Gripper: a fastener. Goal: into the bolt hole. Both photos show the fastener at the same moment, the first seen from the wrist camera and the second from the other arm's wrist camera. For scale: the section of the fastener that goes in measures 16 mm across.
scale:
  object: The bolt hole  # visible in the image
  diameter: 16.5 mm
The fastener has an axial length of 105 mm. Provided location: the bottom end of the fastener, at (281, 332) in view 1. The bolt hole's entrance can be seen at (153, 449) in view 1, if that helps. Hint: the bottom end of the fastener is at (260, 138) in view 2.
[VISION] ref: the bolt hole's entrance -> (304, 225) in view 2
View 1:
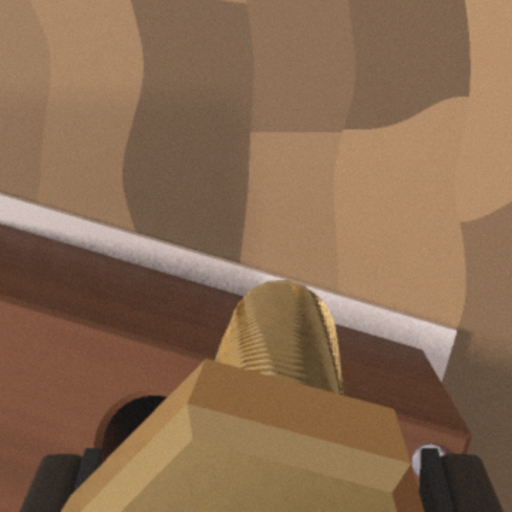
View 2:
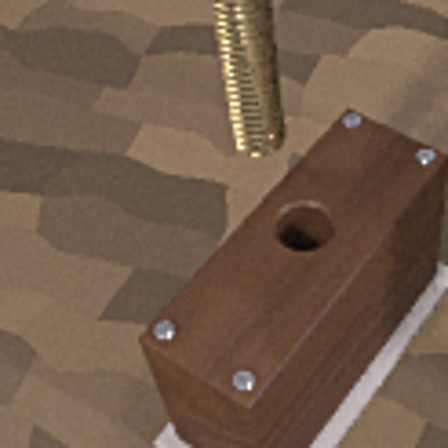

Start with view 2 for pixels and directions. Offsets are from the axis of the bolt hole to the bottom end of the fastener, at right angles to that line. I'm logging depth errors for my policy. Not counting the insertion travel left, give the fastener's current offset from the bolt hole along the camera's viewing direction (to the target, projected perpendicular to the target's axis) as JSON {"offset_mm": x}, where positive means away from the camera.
{"offset_mm": 26.7}
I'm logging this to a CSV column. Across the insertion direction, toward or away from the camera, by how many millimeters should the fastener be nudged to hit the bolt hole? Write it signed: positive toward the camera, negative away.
26.7
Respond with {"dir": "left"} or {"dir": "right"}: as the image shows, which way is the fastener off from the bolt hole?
{"dir": "left"}
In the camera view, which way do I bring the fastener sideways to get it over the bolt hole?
To the right
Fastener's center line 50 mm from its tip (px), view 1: (272, 415)
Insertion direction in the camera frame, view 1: [0.02, 0.00, 1.00]
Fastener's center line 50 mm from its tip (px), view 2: (242, 11)
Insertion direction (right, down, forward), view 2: [-0.04, 0.59, 0.81]
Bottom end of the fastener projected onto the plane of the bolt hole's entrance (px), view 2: (262, 160)
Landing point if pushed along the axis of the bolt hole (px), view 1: (281, 320)
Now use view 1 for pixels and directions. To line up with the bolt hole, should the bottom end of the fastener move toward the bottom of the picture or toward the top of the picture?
Down
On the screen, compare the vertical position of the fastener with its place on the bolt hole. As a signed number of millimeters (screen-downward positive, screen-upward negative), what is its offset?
-20.3 mm
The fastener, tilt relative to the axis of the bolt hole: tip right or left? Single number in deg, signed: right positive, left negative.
1
